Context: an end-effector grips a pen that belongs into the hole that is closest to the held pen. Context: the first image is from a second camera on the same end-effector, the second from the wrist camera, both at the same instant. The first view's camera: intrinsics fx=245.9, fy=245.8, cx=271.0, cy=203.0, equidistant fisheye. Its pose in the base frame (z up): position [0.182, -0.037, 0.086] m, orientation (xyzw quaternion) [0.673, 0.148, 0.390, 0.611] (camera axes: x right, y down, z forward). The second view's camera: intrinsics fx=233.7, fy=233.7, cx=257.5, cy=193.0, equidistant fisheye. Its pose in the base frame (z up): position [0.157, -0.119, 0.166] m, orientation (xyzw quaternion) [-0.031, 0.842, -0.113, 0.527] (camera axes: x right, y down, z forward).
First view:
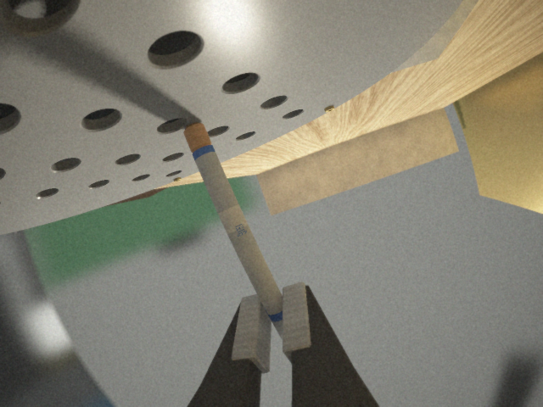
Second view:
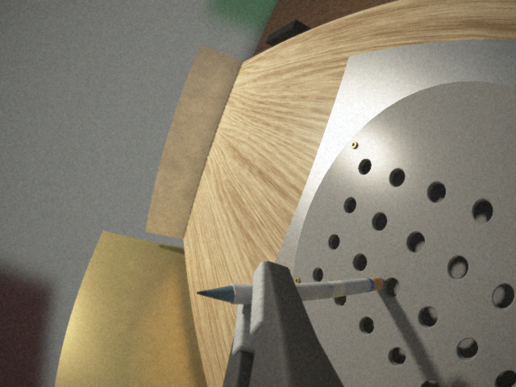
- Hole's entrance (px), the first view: (172,126)
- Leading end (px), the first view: (192,126)
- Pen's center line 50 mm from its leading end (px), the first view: (255,266)
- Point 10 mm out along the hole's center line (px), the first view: (181,156)
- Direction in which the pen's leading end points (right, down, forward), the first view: [-0.41, -0.91, -0.04]
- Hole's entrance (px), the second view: (391,287)
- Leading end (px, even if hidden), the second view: (378,283)
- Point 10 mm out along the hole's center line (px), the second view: (380,289)
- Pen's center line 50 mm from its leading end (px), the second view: (301,292)
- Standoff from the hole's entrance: 0.3 mm
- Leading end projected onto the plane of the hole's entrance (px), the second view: (379,283)
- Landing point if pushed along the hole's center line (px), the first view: (192,125)

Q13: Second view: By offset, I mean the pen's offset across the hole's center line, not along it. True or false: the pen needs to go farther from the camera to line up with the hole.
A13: False

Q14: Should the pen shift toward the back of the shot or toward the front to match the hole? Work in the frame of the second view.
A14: Toward the front

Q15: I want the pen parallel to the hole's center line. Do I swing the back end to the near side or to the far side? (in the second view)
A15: Near side

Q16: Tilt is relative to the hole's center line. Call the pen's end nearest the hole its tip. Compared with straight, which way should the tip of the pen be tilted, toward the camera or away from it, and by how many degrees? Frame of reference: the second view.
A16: Away from the camera, 3°

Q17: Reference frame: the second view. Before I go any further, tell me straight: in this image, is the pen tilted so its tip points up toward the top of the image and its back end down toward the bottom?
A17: Yes

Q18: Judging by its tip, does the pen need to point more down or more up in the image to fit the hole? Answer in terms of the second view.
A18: down

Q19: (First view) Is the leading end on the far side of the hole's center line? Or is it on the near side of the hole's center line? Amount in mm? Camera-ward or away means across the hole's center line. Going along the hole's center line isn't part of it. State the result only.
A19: Far side, 4.9 mm

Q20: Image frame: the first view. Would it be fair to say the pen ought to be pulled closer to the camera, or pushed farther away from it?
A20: pulled
